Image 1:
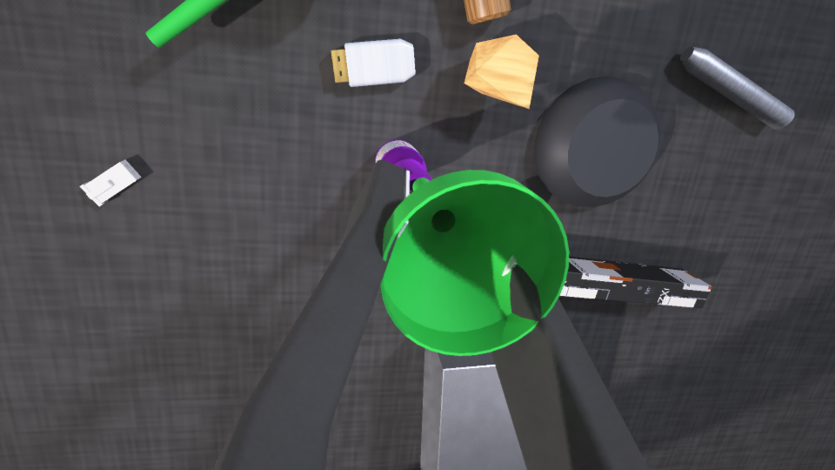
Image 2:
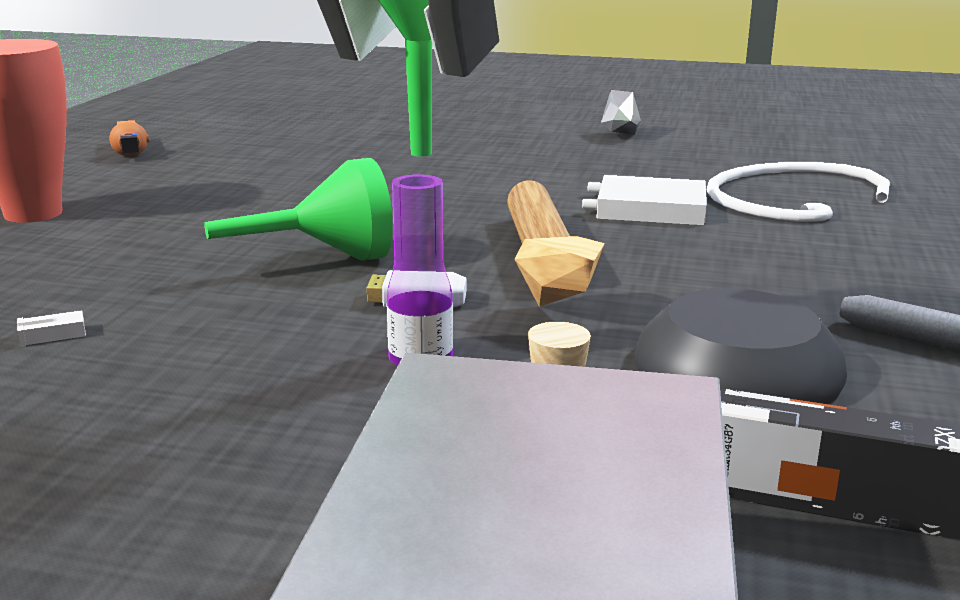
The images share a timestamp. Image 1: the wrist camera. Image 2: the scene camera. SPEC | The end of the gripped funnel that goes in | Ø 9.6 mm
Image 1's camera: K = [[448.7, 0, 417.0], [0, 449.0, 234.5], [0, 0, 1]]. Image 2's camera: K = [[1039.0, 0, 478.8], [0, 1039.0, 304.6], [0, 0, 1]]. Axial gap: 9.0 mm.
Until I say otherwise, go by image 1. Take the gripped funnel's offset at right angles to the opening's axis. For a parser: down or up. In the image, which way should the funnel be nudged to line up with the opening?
down

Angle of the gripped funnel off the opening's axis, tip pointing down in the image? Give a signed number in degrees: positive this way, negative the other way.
-1

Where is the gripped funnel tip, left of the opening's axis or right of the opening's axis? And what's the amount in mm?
0.6 mm right
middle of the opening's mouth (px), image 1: (416, 193)
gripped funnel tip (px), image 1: (421, 186)
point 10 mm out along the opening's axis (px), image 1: (420, 200)
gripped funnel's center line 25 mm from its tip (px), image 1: (433, 205)
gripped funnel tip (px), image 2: (421, 153)
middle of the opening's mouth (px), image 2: (417, 181)
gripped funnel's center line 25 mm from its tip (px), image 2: (419, 85)
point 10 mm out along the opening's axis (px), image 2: (416, 154)
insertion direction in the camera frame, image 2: [0.00, 0.92, 0.39]
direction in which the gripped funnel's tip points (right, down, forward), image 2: [0.00, 0.91, 0.41]
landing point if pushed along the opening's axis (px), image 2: (421, 177)
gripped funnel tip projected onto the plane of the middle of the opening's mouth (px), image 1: (418, 181)
